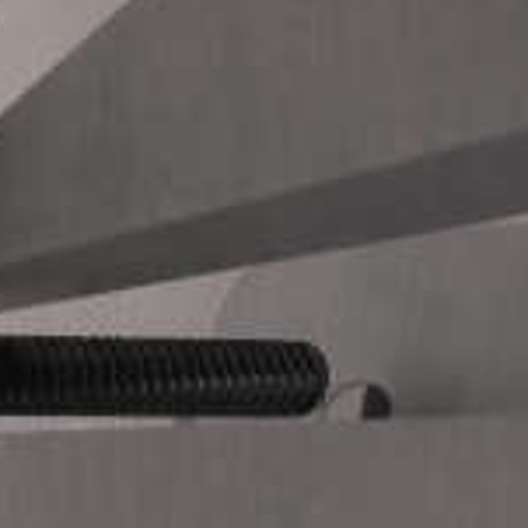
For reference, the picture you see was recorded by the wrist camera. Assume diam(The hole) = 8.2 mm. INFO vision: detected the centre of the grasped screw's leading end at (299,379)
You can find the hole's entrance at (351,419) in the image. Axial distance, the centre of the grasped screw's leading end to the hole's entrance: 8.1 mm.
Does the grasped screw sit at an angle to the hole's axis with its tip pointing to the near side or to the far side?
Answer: Near side

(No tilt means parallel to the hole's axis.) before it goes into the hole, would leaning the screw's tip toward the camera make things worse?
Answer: yes

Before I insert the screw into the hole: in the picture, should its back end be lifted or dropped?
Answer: Lifted

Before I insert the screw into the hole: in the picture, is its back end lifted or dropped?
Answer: Dropped

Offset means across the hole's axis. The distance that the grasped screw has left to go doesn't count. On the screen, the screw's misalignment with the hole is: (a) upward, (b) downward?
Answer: (a) upward

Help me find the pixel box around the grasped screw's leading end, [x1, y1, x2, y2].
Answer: [269, 341, 331, 417]

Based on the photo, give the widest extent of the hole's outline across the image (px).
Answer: 86

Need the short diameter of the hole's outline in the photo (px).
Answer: 72

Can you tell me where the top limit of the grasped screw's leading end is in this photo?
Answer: (308,341)

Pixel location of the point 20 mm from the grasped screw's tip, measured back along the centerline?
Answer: (120,377)

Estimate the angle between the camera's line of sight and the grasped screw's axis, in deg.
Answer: 47.0

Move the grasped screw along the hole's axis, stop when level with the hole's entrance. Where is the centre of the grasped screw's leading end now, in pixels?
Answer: (355,397)

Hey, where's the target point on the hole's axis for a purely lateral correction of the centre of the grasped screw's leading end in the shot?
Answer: (295,402)
